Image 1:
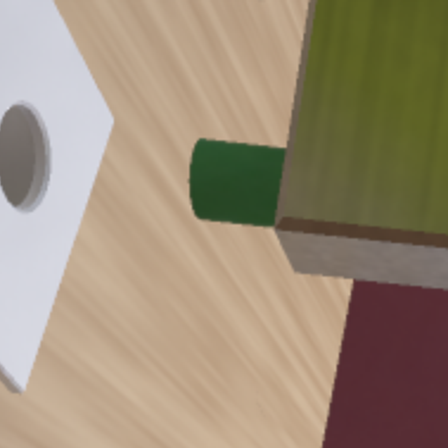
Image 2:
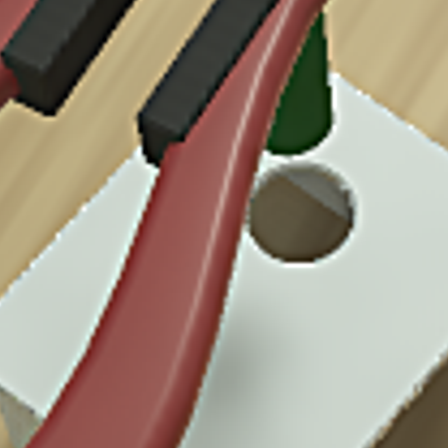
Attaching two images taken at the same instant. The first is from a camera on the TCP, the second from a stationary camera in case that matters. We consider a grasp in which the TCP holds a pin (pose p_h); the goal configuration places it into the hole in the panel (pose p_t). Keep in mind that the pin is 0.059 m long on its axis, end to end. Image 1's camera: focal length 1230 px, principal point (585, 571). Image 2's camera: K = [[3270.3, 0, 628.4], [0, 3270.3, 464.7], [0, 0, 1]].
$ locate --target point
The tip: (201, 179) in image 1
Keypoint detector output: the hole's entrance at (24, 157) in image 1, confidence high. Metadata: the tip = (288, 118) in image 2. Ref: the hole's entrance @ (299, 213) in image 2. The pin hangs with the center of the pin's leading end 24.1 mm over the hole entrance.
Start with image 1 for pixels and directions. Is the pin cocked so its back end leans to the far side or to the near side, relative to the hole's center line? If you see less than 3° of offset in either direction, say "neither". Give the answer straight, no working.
Far side
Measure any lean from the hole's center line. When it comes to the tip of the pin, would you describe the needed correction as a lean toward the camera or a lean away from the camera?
Away
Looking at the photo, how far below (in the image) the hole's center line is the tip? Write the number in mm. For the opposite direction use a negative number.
0
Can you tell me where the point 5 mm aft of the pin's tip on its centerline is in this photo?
(238, 183)
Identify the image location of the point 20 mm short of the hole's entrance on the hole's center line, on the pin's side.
(170, 176)
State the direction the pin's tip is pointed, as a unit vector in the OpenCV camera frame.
[-0.99, -0.10, -0.03]
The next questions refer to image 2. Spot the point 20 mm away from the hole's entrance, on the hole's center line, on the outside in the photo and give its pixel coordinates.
(291, 135)
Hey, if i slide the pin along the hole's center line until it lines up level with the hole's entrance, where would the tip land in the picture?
(299, 212)
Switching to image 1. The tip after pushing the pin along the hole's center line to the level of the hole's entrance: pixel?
(24, 157)
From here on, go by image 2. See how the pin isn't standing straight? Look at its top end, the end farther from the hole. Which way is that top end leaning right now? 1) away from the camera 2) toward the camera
1
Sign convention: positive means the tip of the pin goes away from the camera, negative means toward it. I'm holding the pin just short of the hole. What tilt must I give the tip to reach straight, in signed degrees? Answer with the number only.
4
